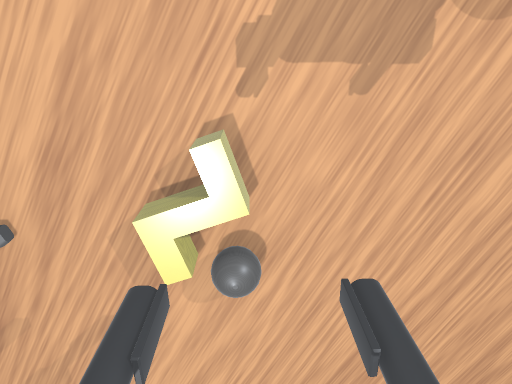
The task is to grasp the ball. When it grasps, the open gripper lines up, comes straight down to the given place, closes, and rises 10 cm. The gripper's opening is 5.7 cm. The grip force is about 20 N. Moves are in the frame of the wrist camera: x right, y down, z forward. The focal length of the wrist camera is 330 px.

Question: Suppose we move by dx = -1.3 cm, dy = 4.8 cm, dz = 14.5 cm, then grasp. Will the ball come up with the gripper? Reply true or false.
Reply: false

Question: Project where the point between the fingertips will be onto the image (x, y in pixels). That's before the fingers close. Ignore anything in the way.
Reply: (239, 297)

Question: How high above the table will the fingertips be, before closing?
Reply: 2.8 cm

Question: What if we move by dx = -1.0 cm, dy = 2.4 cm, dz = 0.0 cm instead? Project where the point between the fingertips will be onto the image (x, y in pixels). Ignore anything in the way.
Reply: (223, 364)

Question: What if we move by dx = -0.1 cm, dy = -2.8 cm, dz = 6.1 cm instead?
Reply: (253, 202)

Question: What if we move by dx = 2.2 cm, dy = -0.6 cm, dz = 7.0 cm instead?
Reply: (295, 241)

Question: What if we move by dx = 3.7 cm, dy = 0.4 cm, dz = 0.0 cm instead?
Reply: (365, 304)
